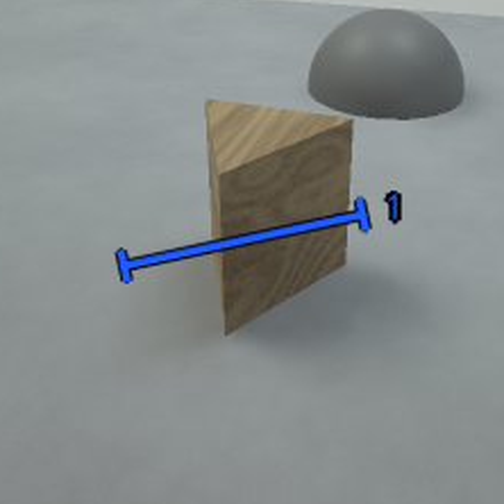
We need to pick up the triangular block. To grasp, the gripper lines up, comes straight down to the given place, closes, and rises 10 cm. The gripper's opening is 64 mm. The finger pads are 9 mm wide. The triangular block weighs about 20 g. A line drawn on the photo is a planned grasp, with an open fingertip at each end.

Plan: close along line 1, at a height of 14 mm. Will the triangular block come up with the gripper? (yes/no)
yes
